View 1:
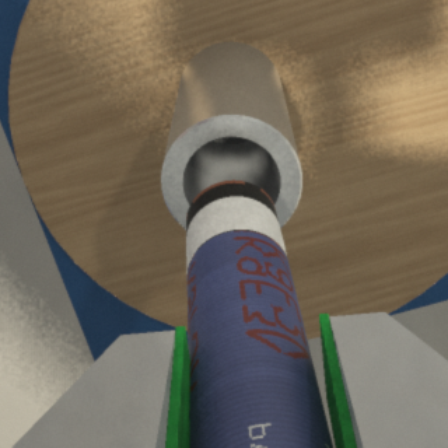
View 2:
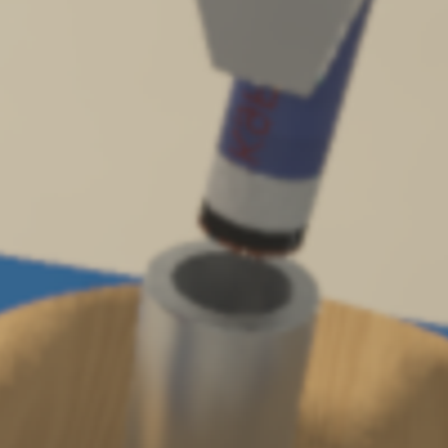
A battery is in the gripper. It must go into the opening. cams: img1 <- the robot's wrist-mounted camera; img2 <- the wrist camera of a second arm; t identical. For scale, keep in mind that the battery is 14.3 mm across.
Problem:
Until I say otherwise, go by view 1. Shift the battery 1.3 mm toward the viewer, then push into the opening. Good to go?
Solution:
Not yet. Tilt the battery's tail end 4.5° to the left and 4.2° toward the viewer, pivoting on its tip. Then make that move, and push it straight in.
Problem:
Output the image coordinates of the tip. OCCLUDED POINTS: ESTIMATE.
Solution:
(231, 219)
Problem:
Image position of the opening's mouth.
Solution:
(231, 182)
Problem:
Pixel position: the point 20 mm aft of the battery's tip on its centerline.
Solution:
(245, 326)
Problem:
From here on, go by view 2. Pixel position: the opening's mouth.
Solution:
(232, 282)
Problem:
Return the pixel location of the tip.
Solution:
(249, 233)
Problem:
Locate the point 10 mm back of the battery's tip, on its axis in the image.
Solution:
(267, 165)
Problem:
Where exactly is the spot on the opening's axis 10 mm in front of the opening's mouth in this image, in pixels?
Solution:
(242, 218)
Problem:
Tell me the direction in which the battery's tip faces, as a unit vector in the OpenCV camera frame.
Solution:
[-0.17, 0.83, 0.53]
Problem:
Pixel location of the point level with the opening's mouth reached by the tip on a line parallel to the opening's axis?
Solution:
(241, 286)
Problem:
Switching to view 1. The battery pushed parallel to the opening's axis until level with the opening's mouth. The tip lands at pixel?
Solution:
(231, 190)
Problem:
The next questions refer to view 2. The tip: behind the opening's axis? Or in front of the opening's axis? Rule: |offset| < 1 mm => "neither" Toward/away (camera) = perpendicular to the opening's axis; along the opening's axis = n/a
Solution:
neither
